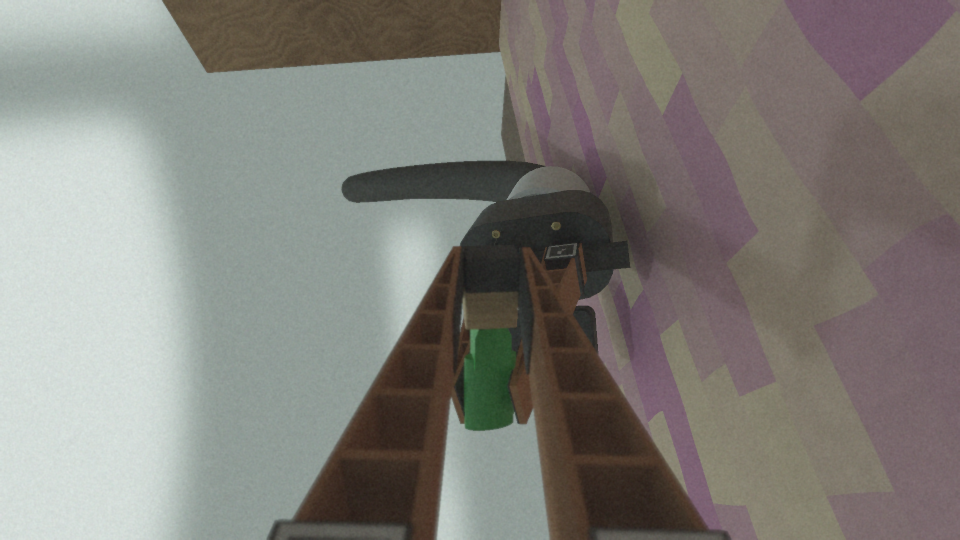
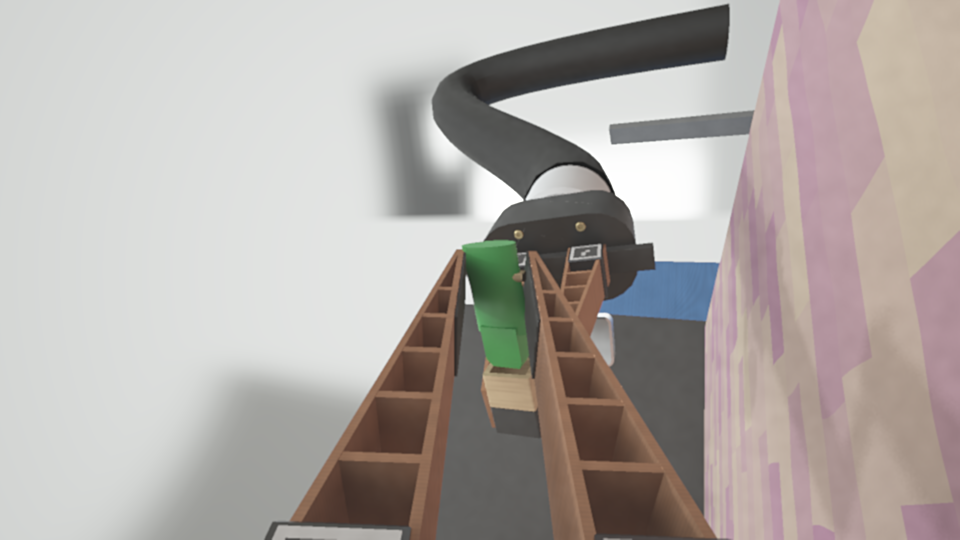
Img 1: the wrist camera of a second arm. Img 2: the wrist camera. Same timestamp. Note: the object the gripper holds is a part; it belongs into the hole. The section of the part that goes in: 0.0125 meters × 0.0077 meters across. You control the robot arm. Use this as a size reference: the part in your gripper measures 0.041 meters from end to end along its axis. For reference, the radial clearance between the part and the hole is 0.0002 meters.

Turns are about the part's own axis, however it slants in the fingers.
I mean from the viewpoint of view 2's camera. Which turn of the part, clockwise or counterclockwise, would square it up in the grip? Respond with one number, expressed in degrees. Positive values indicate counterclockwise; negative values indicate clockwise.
28
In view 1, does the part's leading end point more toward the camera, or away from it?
toward
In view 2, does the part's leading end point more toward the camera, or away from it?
away
